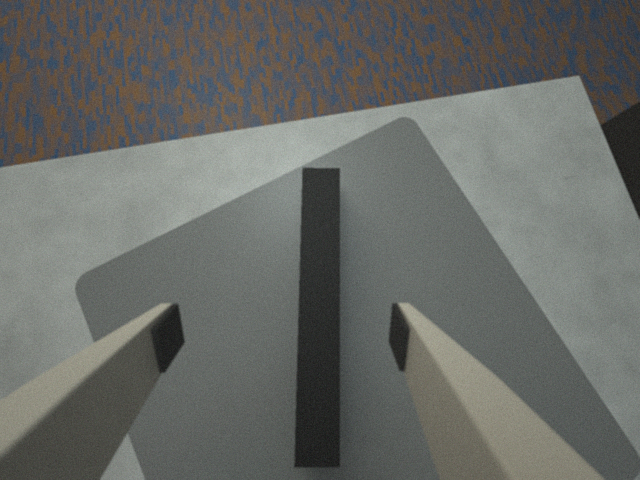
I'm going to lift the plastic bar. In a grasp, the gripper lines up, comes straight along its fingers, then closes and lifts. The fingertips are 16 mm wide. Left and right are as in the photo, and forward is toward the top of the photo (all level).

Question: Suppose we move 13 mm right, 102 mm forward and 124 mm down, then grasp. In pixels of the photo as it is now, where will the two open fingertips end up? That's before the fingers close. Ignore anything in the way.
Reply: [277, 183] and [362, 183]

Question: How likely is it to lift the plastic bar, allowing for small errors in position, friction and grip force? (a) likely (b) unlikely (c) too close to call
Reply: c
